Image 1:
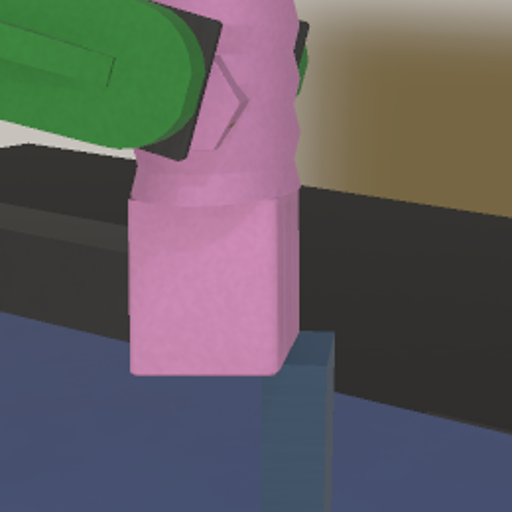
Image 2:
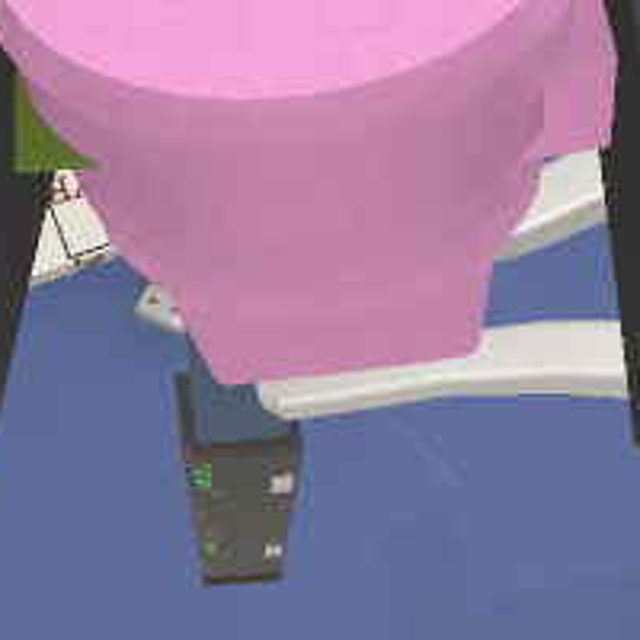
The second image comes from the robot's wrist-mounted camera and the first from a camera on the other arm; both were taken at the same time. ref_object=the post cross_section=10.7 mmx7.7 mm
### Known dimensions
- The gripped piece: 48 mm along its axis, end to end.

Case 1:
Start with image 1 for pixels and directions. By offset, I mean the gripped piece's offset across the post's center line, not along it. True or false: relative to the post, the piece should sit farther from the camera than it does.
True

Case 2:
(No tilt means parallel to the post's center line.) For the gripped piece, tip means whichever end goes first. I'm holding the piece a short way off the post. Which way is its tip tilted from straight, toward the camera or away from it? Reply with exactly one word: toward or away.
toward

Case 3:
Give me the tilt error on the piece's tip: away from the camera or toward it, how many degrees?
Toward the camera, 7°

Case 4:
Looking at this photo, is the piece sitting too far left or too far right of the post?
It's sitting too far left.
